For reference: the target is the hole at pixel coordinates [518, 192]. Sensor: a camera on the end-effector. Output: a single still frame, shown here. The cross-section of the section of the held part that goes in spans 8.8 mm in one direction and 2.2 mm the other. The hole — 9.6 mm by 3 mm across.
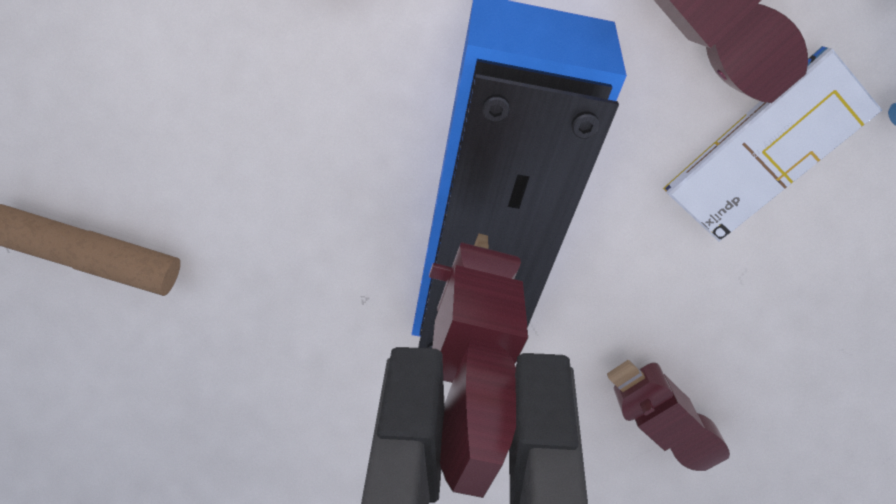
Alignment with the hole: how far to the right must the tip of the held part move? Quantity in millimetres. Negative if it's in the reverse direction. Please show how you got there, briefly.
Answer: Leading end at (477, 248), hole at (518, 192)
Gap along the axis ≈ 11.1 mm
Pushed straight in, it lands at (478, 219)
Its miss has a component of 40.1 px to the left
Scale that way ≈ 4.15 px/mm
Offset = 40.1 / 4.15 = 9.7 mm
Answer: +9.7
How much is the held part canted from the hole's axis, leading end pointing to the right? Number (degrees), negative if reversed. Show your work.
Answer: Leading end at (477, 248)
50 mm back along its center line: (477, 433)
If it were straight, that would be at (471, 448)
The difference has a component of 7.0 px to the right
At about 6.21 px/mm, that's 7.0 / 6.21 = 1.1 mm
Its tail end leans asin(1.1 / 50) = 1° that way, so its leading end points to the left
Answer: -1
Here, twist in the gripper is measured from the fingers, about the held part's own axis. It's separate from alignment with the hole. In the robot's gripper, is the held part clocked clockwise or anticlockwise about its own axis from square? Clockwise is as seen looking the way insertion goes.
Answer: clockwise
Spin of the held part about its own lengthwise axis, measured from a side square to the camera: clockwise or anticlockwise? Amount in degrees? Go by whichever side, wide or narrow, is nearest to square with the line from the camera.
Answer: clockwise, 17°
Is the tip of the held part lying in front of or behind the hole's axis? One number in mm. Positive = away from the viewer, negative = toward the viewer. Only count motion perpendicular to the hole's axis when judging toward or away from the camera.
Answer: +8.0
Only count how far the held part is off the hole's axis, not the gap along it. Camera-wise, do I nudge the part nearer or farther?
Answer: nearer
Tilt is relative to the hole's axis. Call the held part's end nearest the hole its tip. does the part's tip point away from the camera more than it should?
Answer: yes
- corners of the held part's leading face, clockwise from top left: (478, 233), (487, 235), (476, 263), (468, 261)
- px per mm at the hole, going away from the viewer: 3.5
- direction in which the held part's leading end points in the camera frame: [0.05, -0.59, 0.81]
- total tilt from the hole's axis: 5°
